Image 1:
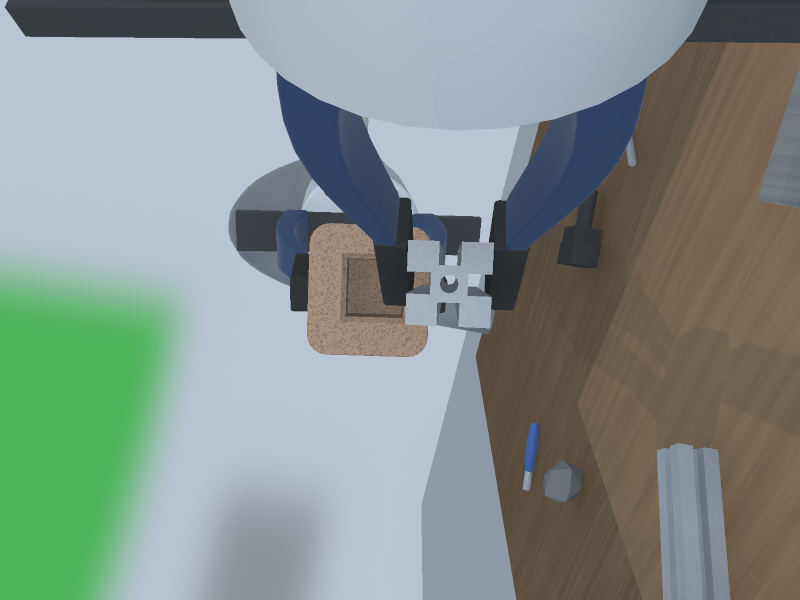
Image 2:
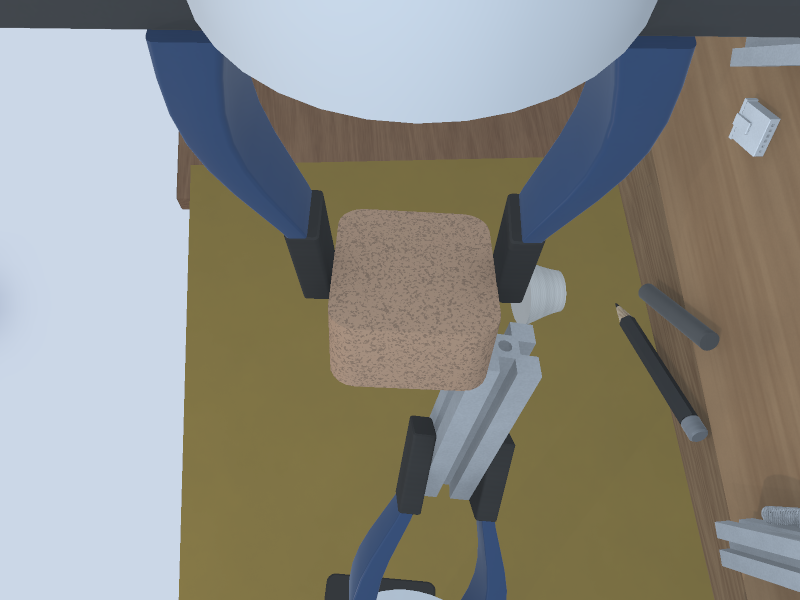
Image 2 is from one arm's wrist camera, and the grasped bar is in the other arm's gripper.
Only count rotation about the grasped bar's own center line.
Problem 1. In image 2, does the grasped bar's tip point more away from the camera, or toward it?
Toward
